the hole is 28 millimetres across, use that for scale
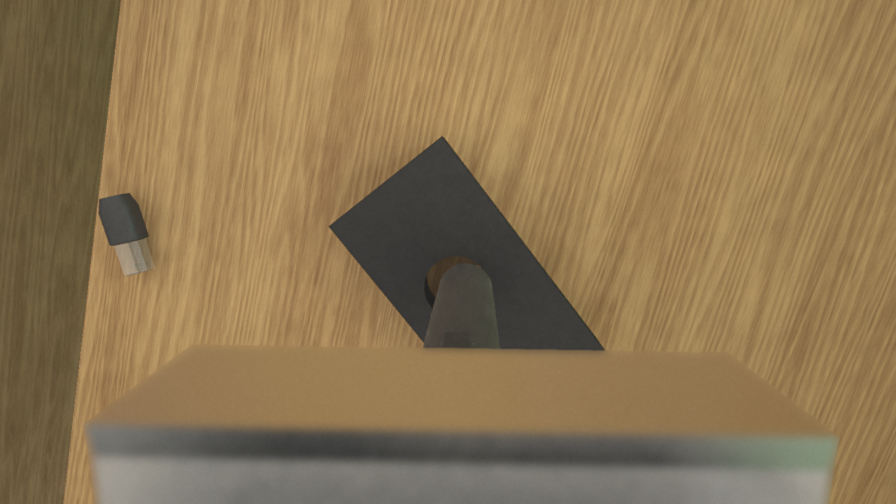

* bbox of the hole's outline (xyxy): [424, 256, 488, 318]
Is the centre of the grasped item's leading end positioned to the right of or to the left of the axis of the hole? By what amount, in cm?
0.39 cm right
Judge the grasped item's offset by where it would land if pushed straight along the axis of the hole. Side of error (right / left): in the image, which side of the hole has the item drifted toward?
Right
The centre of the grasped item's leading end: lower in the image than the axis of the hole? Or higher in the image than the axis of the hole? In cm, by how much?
0.11 cm higher
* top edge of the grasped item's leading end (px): (465, 263)
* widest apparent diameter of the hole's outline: 65 px
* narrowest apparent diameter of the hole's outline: 62 px
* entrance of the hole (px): (456, 287)
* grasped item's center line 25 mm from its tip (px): (464, 306)
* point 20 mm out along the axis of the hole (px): (455, 300)
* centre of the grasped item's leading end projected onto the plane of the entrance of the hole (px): (465, 285)
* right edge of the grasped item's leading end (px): (492, 289)
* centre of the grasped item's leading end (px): (465, 289)
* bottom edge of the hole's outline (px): (456, 318)
